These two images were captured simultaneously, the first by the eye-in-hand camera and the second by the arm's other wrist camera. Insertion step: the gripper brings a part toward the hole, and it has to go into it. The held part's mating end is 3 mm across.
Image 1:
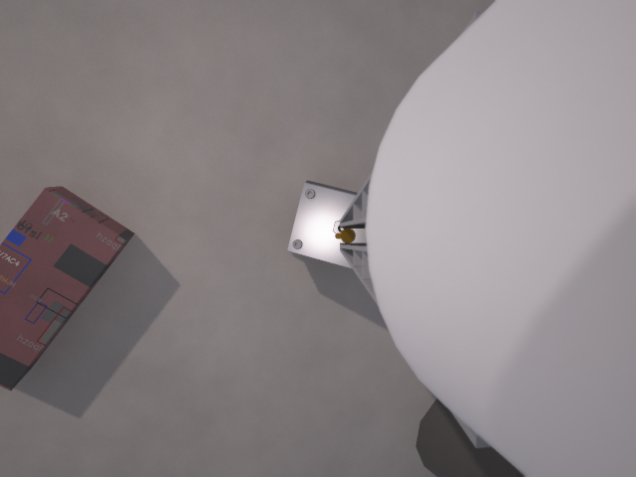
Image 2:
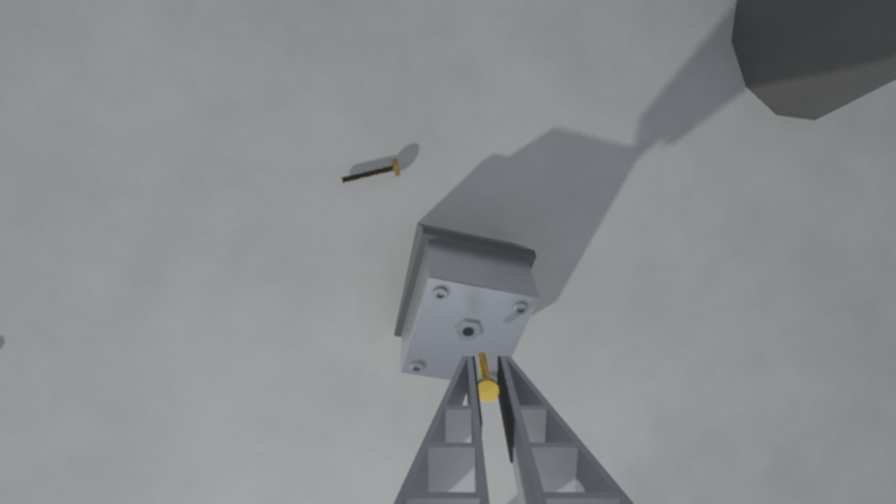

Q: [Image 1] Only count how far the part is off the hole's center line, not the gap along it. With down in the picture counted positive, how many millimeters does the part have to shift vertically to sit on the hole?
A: -3.7 mm
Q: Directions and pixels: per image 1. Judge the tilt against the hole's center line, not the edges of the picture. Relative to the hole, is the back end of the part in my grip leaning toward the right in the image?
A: Yes
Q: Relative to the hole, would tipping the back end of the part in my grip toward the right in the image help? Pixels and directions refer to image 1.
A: No
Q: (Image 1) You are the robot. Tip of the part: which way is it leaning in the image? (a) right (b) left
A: b
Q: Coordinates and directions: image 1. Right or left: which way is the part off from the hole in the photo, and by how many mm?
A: Left, 1.1 mm
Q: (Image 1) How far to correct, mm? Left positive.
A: -1.1 mm
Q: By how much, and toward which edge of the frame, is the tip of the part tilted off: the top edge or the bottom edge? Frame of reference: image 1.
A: 3° toward the bottom edge
